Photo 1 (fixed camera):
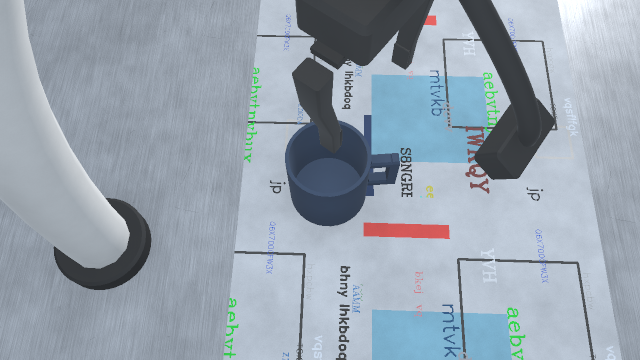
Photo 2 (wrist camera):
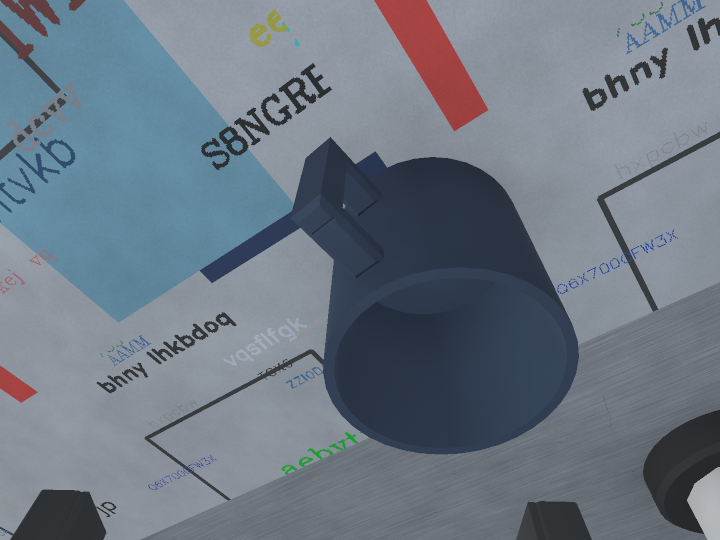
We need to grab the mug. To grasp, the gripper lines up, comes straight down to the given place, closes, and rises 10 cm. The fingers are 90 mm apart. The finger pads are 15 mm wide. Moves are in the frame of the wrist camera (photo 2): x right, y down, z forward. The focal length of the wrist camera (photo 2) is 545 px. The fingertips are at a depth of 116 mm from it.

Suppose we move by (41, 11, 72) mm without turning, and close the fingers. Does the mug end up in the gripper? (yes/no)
no

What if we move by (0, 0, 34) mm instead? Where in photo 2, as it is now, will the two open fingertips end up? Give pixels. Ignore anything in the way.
(158, 456) and (484, 464)

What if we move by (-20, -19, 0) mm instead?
(7, 422) and (429, 432)
